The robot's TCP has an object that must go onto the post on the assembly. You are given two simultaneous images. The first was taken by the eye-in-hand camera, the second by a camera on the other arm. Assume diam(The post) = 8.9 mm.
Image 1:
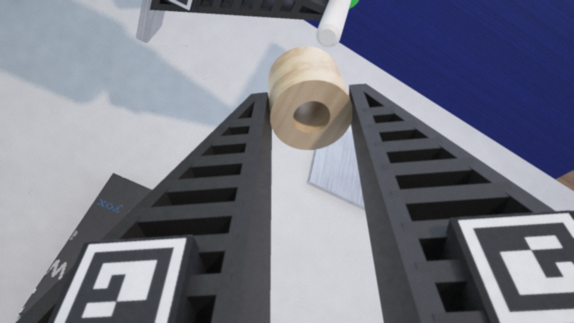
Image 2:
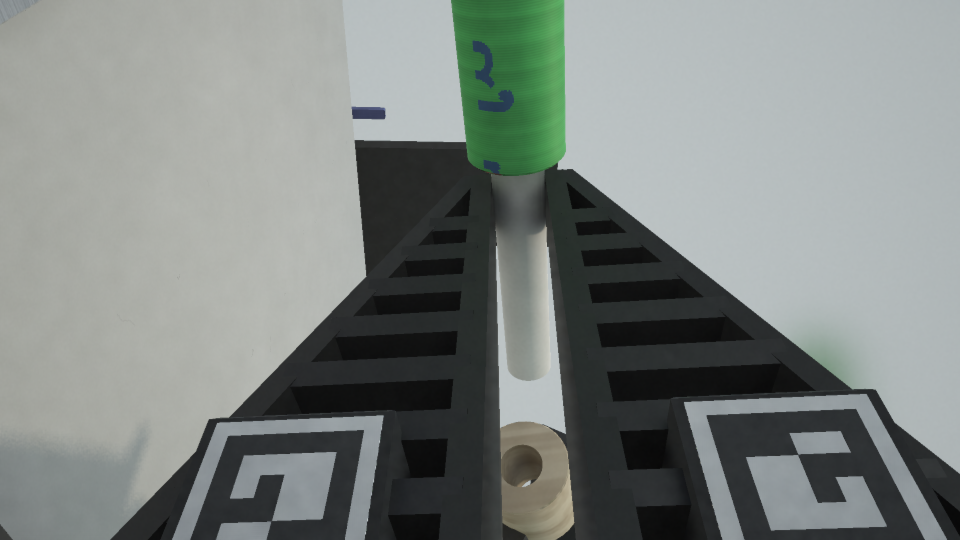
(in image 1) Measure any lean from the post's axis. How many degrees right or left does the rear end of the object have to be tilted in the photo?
16° left.

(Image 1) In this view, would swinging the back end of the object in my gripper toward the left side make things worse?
No

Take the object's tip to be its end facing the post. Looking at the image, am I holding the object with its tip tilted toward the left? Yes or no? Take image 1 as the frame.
Yes

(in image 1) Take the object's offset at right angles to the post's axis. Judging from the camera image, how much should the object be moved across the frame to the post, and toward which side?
3 mm toward the right

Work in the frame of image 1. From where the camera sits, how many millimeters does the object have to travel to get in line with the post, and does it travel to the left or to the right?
3 mm, to the right

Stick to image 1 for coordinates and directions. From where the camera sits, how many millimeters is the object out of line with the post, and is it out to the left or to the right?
3 mm, to the left

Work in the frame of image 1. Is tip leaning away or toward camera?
away

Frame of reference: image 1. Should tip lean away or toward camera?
toward

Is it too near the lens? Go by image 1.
No

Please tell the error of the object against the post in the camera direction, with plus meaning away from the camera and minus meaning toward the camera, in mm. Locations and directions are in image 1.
+3 mm

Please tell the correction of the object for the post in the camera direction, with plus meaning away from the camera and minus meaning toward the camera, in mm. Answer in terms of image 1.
-3 mm
